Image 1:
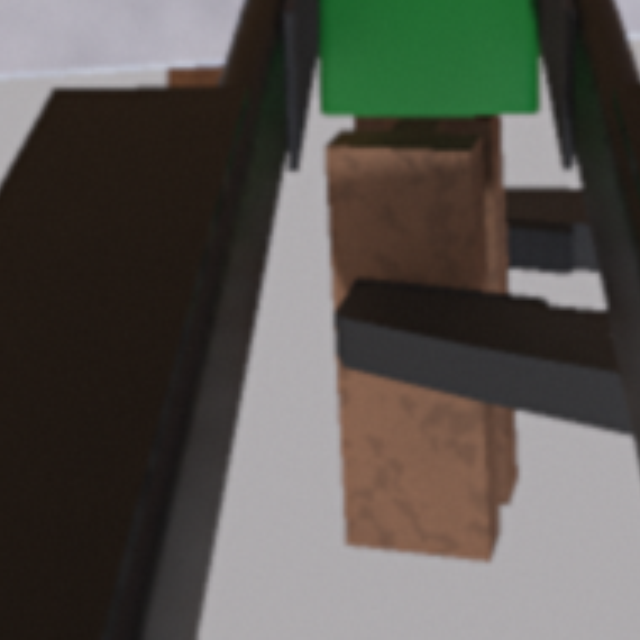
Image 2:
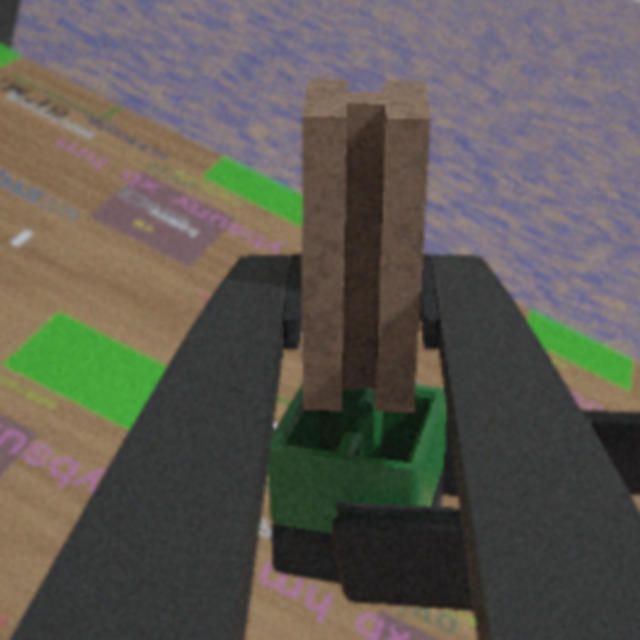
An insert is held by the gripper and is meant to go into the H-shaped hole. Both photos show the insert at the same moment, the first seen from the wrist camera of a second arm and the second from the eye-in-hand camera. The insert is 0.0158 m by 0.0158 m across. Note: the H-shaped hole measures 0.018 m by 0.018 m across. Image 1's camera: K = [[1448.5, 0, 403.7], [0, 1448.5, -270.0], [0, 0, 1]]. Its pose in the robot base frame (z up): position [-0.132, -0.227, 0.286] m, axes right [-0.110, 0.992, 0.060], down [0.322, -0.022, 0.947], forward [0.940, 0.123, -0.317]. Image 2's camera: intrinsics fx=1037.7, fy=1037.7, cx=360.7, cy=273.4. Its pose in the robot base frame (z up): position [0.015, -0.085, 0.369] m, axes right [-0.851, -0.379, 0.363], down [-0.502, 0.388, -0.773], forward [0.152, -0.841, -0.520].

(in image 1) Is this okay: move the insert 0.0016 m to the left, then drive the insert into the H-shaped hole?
Not yet. That move goes the wrong way. Tilt the insert's rear end 2° to the left and 2° further from the camera, pivoting on its tip. Twist it 14° clockwise, as seen from its rear end. Shift the insert 0.0016 m to the right. Then slide it straight in.
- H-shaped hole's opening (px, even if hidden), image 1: x=429, y=80
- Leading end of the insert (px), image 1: x=415, y=125
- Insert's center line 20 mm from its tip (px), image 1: x=424, y=304
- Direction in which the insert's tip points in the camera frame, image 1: [-0.05, -1.00, -0.04]
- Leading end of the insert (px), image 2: x=358, y=380
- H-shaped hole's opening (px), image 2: x=360, y=416
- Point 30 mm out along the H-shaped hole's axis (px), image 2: x=360, y=229
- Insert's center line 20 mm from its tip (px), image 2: x=361, y=259
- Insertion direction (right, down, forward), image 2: [0.00, 0.91, 0.42]
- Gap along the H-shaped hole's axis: 0.0053 m
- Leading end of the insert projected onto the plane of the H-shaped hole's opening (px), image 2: x=358, y=410
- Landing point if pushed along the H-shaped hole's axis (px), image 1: x=414, y=78
